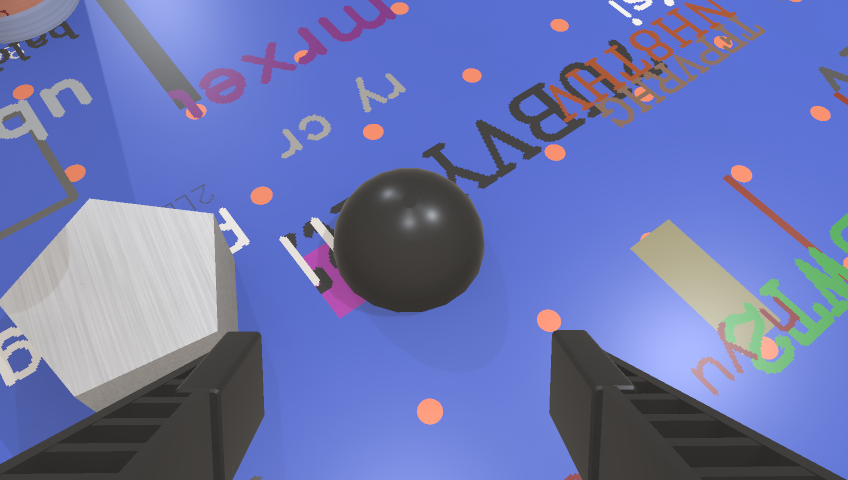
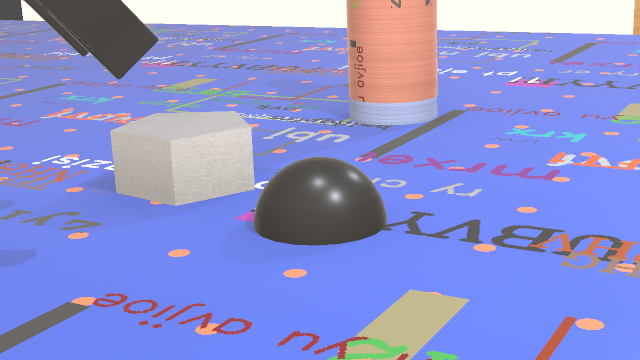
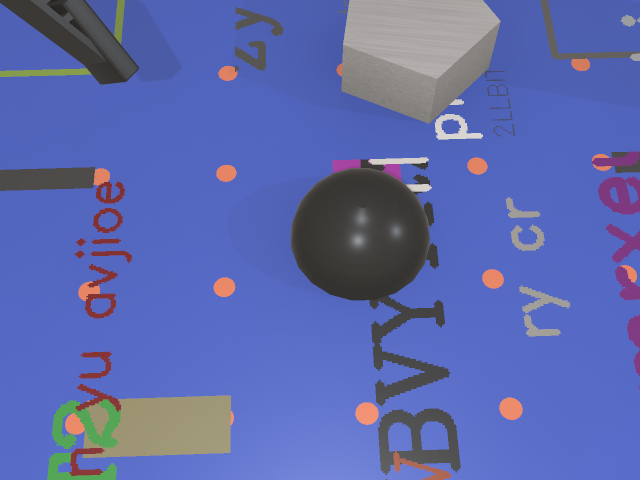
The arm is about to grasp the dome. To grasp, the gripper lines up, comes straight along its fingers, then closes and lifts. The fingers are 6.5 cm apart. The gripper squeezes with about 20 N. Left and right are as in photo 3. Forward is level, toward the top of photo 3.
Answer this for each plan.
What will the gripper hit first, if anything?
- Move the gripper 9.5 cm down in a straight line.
The table
